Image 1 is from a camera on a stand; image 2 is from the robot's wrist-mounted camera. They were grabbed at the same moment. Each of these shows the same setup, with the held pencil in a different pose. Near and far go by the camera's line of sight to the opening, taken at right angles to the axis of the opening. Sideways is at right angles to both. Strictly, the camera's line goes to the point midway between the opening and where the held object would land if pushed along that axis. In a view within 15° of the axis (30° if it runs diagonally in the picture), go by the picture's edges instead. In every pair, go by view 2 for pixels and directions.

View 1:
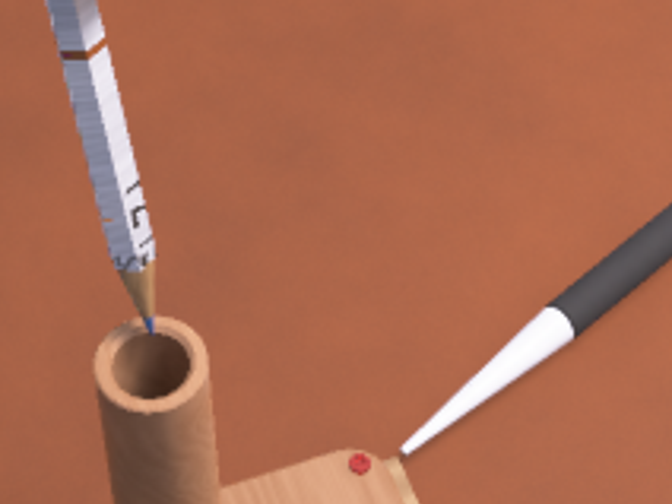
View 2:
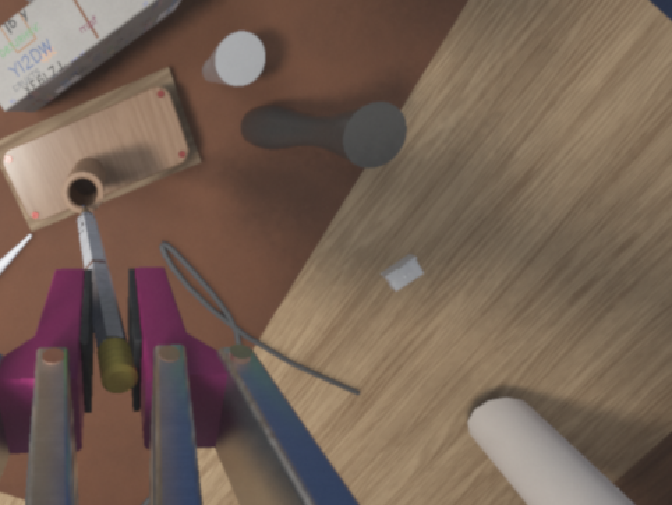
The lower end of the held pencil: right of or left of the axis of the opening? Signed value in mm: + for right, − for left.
0

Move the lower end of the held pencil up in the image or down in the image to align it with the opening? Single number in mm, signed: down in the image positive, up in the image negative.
-6
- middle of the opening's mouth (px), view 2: (83, 193)
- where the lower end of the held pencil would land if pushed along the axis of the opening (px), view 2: (83, 205)
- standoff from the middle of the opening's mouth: 0 mm

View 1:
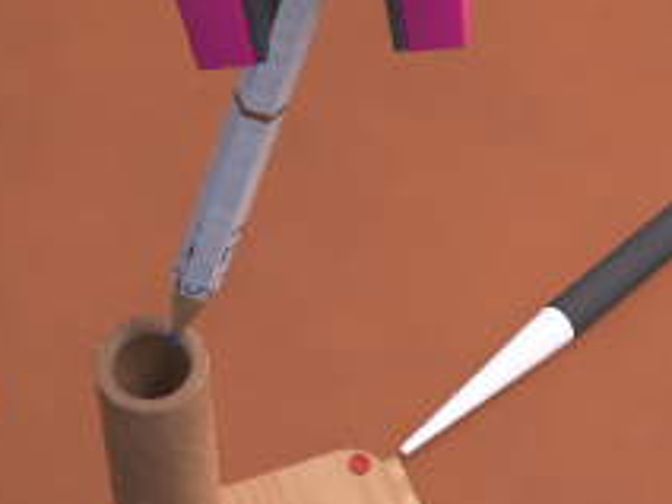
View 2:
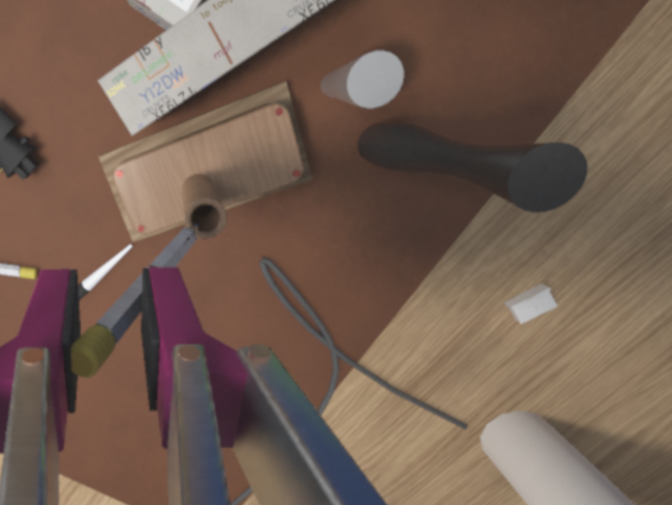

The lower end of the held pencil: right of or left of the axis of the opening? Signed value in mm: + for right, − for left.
-4

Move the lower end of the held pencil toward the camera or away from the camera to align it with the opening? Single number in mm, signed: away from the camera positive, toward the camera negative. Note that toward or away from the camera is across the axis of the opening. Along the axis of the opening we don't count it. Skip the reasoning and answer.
-1
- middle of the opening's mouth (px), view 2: (205, 219)
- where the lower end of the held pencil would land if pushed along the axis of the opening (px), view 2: (197, 224)
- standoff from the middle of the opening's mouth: 2 mm

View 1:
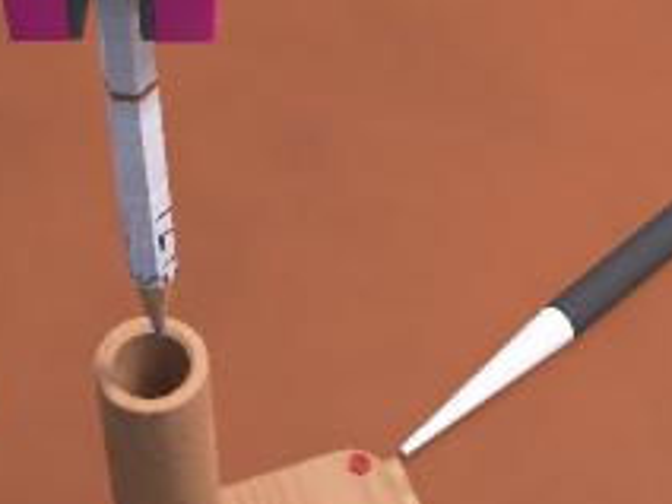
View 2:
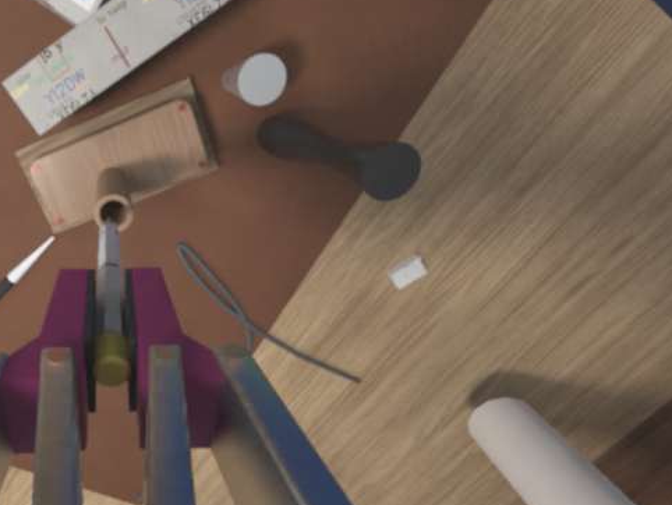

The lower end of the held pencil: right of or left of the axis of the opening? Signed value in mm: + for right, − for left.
-2

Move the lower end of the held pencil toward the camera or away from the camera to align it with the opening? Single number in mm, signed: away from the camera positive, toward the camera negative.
+1
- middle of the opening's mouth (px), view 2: (113, 214)
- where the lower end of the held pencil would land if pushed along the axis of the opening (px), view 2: (109, 211)
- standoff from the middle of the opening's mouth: 9 mm

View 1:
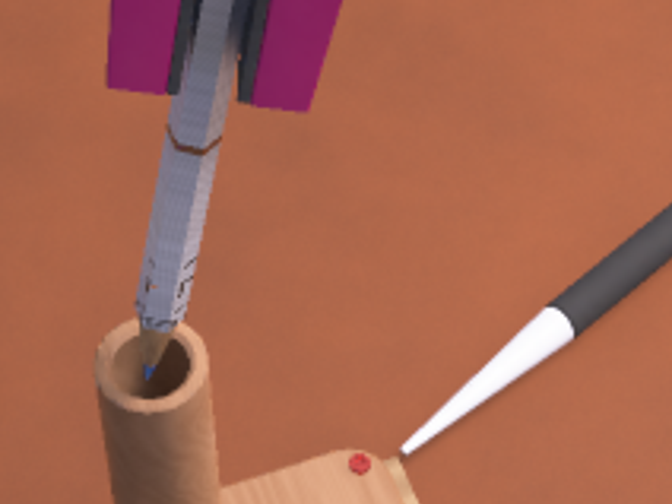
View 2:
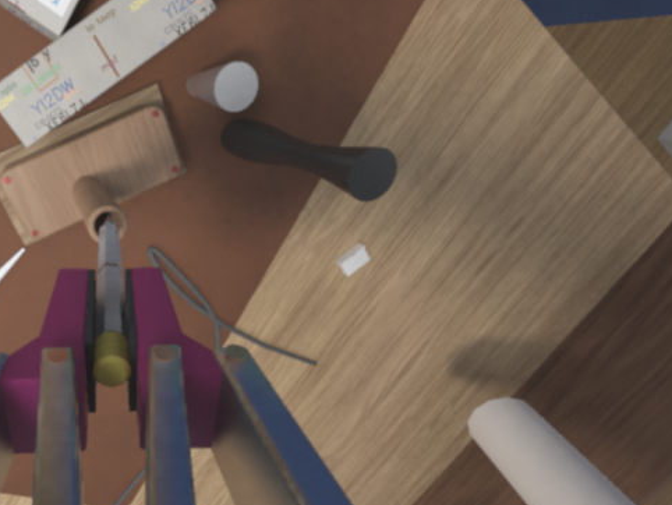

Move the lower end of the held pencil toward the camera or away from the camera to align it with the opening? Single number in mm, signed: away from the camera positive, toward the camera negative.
+5
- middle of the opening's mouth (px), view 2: (108, 225)
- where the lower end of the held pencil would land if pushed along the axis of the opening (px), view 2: (107, 215)
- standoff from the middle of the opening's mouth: 4 mm

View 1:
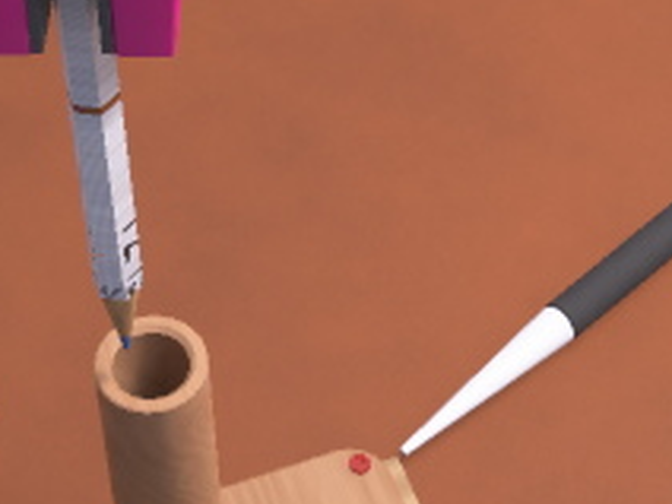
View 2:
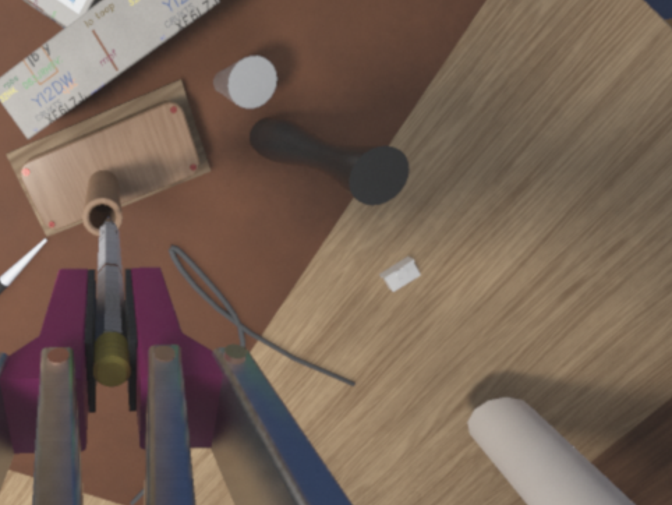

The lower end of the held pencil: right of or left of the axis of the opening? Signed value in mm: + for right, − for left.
+3

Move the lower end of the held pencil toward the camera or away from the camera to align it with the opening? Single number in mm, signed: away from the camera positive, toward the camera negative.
+3
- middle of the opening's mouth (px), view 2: (102, 217)
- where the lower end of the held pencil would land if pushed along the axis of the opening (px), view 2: (109, 212)
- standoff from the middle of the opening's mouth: 8 mm

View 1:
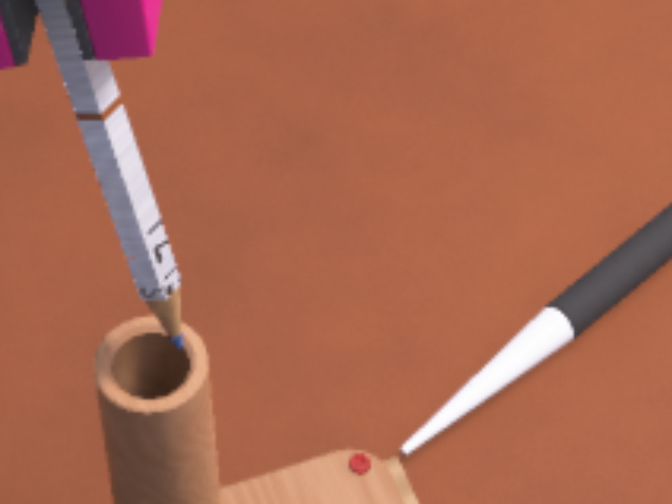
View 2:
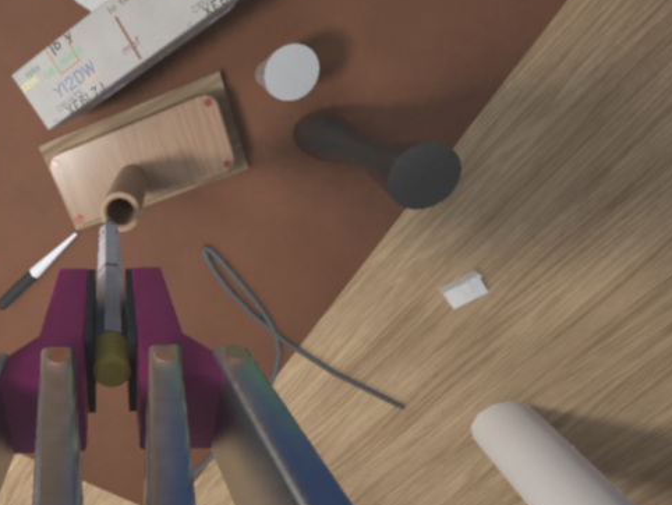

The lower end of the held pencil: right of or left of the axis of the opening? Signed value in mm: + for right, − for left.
-4

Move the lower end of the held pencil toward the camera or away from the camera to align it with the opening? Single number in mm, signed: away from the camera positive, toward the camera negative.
-4
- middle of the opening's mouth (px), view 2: (120, 212)
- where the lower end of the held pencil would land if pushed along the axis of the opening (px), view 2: (109, 216)
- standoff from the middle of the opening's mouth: 2 mm
